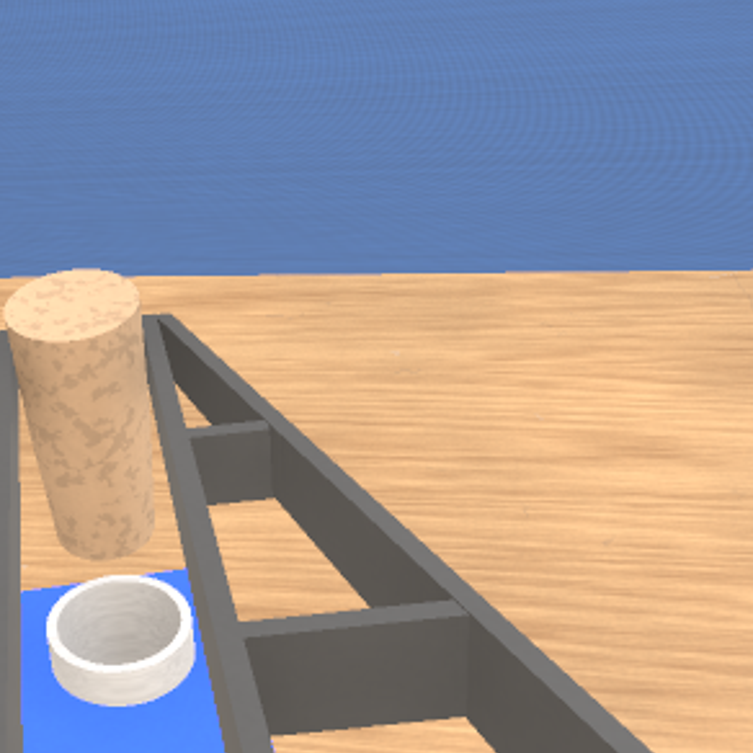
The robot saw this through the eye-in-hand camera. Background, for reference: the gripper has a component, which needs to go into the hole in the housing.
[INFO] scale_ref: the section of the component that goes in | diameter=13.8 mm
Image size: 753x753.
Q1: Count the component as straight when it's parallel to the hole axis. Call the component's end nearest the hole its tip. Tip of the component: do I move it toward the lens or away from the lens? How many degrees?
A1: Toward the lens, 4°
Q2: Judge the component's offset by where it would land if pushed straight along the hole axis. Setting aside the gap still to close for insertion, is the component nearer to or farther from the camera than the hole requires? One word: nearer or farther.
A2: farther
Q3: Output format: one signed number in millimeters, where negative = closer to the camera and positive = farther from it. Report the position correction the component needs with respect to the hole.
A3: -8.0
